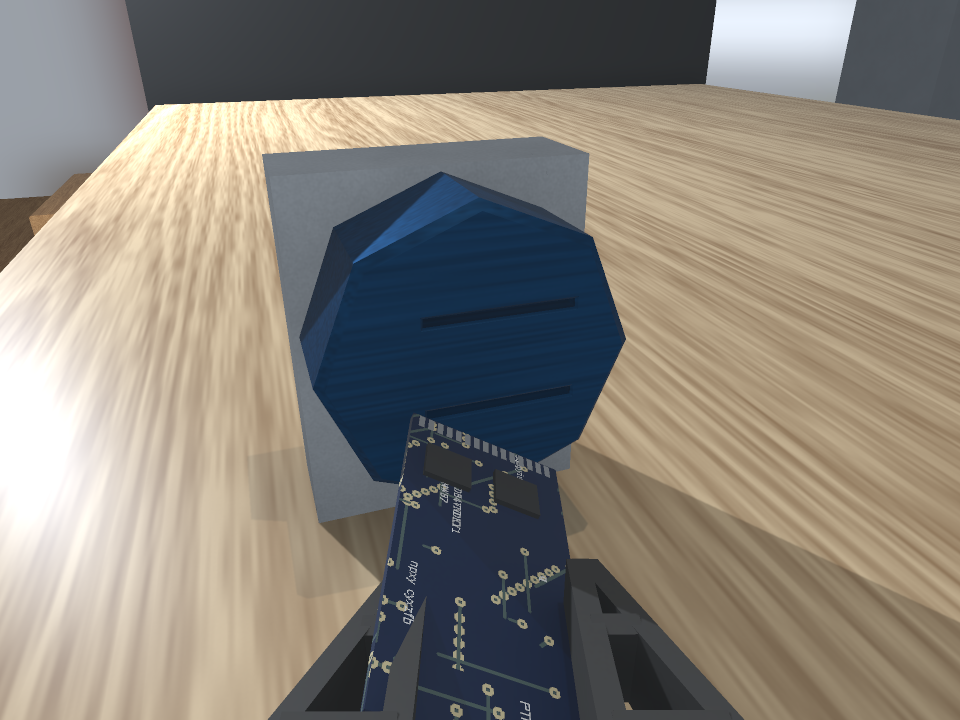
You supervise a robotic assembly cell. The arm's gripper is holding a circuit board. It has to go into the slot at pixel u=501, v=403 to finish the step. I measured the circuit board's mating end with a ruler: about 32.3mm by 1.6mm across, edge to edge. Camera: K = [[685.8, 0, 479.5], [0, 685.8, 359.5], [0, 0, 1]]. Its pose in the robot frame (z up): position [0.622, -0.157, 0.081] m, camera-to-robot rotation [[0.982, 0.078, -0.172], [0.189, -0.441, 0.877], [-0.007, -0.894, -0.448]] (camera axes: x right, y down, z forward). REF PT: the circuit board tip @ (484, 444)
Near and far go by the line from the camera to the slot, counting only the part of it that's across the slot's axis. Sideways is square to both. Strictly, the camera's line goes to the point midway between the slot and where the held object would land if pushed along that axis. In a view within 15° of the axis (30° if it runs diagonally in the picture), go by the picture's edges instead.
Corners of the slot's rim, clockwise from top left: (427, 412), (571, 386), (570, 394), (427, 420)
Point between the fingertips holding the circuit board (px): (498, 583)
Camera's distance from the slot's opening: 14.7 cm
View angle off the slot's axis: 36.1 degrees
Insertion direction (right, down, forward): [-0.33, -0.42, 0.85]
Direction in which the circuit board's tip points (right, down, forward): [0.00, -0.45, 0.89]
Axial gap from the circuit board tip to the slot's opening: 7 mm
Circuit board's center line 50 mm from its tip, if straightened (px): (599, 626)
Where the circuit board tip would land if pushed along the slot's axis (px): (473, 427)
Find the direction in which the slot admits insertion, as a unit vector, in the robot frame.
[-0.50, 0.87, 0.00]
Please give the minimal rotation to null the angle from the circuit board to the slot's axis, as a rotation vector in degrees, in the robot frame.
[0, 0, 19]
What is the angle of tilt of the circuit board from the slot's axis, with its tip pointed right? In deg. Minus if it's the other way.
16.6
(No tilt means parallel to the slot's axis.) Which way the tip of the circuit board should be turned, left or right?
It should be turned to the left.
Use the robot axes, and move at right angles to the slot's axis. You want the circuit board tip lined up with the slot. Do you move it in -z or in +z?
+z
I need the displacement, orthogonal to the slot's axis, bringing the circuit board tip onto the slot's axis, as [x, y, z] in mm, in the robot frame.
[5.5, 3.1, 4.7]
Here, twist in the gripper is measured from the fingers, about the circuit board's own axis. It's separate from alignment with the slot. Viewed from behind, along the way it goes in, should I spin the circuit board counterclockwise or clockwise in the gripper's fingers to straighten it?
counterclockwise
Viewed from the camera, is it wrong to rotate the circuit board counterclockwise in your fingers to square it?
No
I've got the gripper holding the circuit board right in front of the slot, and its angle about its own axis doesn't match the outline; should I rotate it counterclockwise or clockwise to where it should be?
Rotate it 26.1° counterclockwise.
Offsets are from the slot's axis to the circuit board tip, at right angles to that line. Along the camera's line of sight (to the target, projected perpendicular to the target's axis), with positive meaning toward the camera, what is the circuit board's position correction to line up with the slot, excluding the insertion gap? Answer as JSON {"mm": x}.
{"mm": 1}
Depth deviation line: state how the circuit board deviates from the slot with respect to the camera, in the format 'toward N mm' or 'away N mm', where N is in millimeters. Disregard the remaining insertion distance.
away 1 mm
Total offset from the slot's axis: 8 mm
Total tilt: 19.0 degrees
